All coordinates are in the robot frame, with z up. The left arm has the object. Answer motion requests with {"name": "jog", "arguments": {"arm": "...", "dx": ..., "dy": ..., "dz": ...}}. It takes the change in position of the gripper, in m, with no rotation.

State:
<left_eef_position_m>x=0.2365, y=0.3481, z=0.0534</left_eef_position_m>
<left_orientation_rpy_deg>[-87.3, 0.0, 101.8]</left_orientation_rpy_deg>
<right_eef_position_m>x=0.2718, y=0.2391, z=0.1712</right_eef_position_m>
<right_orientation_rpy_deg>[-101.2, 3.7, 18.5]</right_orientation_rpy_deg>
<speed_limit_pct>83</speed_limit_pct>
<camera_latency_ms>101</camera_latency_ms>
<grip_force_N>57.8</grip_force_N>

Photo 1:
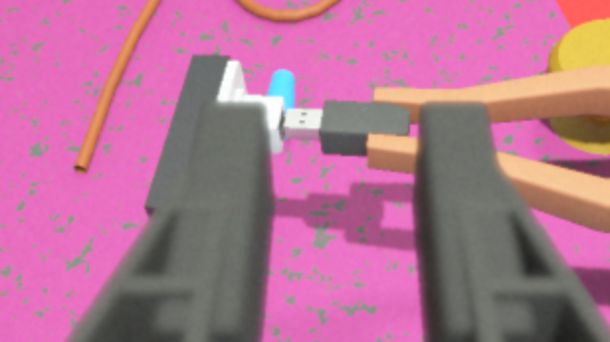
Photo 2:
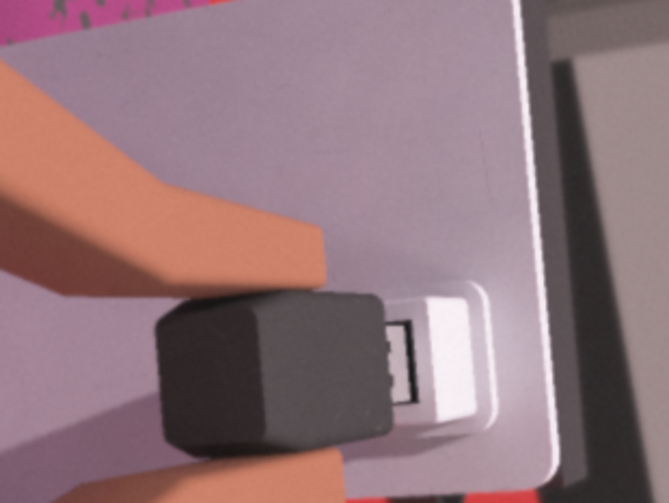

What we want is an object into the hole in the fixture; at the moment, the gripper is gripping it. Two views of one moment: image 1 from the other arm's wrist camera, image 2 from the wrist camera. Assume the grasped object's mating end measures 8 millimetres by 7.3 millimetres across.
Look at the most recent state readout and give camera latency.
101 ms
